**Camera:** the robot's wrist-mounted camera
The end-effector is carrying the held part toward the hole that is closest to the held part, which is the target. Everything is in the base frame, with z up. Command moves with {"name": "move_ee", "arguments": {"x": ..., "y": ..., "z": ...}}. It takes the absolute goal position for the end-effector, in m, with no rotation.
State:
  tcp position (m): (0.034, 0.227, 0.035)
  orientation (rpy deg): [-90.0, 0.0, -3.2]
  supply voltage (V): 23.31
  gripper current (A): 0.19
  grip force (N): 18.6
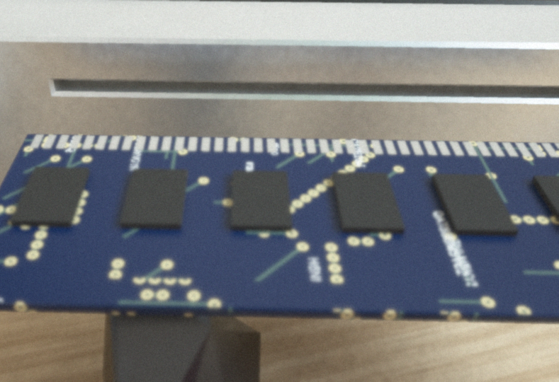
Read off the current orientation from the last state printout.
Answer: [-90.0, 0.0, -3.2]

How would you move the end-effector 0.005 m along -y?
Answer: {"name": "move_ee", "arguments": {"x": 0.034, "y": 0.222, "z": 0.035}}
